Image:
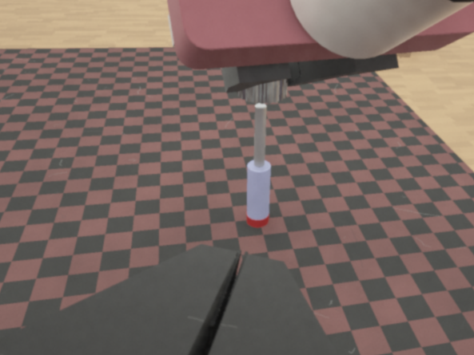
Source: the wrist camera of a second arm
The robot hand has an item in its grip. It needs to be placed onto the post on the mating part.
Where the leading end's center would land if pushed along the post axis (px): (261, 106)
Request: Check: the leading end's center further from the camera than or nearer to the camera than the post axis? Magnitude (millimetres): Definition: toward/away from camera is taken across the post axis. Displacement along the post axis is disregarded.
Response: Nearer, 1.5 mm
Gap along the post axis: 8.3 mm
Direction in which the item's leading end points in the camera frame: [-0.07, 0.86, 0.51]
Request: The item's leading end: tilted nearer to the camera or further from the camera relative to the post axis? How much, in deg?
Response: 0°
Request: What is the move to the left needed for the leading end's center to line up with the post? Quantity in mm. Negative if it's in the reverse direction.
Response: 0.5
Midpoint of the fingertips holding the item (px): (259, 76)
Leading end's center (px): (262, 93)
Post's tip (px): (260, 105)
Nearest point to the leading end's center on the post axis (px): (261, 92)
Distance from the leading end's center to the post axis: 1.6 mm
